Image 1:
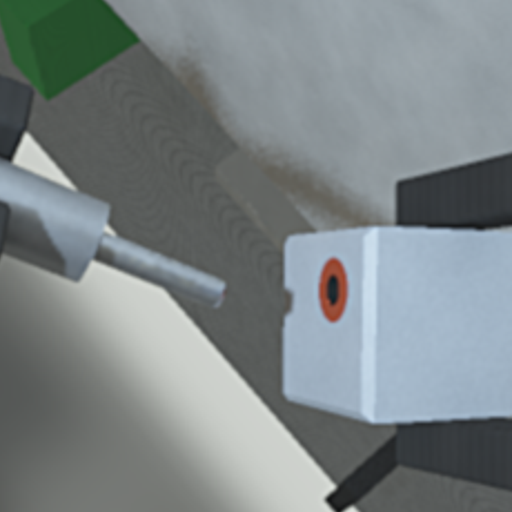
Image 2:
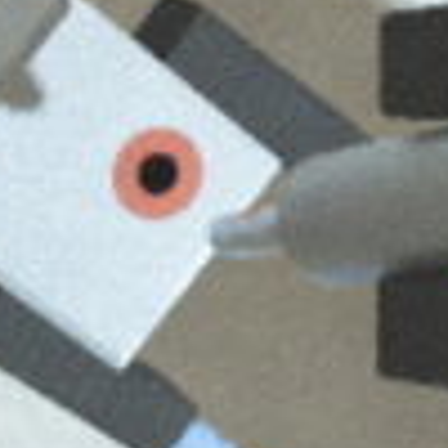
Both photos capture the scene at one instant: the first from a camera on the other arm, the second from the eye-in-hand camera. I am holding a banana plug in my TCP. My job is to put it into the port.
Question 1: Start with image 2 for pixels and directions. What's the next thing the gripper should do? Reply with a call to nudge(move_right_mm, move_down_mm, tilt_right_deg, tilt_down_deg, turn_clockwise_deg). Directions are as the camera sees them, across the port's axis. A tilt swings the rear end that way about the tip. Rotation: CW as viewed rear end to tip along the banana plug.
nudge(-0.7, -1.9, -11, 18, 0)
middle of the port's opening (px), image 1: [333, 290]
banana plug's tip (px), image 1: [221, 296]
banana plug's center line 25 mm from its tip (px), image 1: [38, 221]
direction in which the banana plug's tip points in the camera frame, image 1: [0.86, 0.35, 0.37]
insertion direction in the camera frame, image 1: [0.90, -0.01, 0.43]
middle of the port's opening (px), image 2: [158, 174]
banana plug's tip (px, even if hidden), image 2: [224, 237]
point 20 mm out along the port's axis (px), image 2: [225, 223]
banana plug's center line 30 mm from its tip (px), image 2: [419, 204]
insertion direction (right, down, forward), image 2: [-0.33, -0.24, 0.91]
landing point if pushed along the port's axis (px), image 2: [165, 192]
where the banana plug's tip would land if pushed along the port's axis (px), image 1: [338, 297]
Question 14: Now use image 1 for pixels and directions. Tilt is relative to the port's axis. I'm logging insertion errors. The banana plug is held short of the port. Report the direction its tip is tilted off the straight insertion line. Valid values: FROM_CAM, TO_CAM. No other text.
TO_CAM
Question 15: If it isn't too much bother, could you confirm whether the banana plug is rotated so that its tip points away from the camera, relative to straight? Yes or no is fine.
No
